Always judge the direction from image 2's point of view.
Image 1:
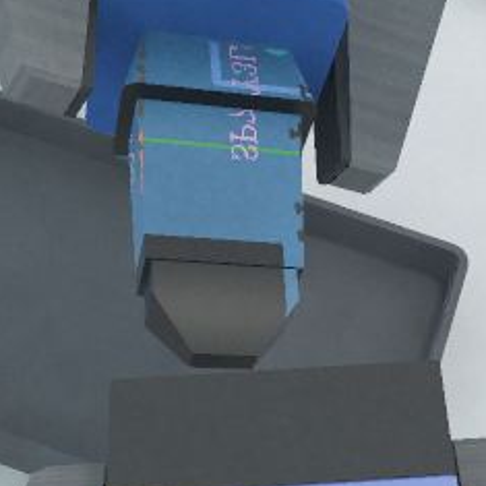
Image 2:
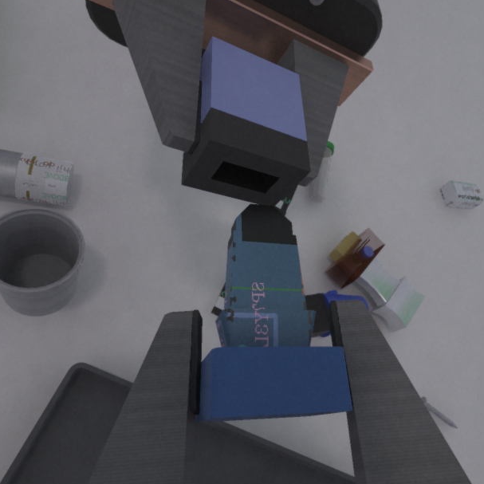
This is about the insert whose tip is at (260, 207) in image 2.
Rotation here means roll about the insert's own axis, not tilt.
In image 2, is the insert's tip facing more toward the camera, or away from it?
Away
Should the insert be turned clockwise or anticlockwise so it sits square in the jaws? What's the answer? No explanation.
Anticlockwise
